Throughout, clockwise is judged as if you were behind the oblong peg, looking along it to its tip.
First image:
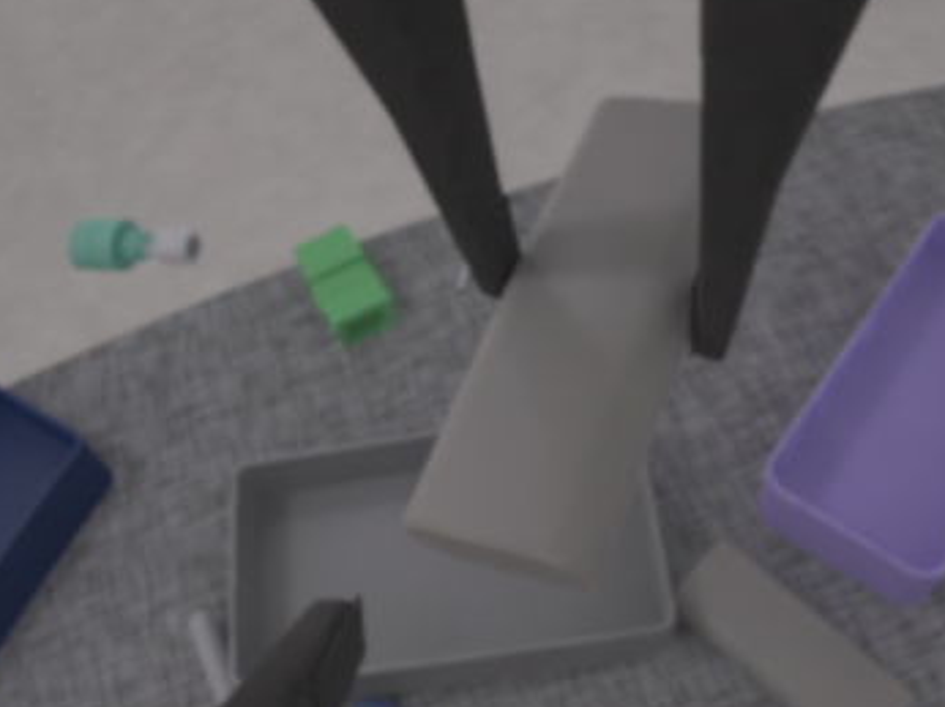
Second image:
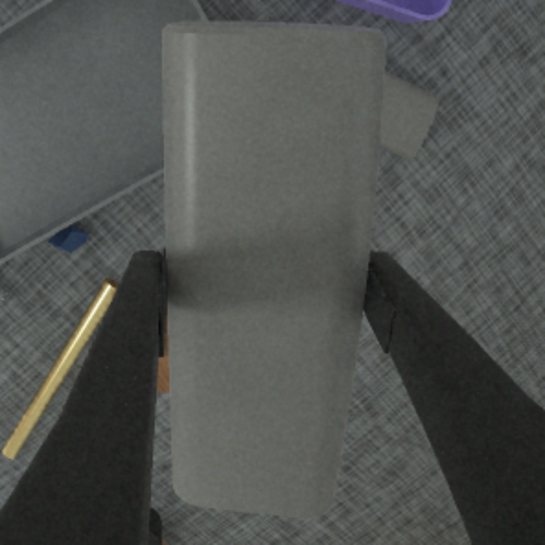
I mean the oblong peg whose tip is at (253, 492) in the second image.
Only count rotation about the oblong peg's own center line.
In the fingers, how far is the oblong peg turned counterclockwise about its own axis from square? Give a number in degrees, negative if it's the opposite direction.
-12
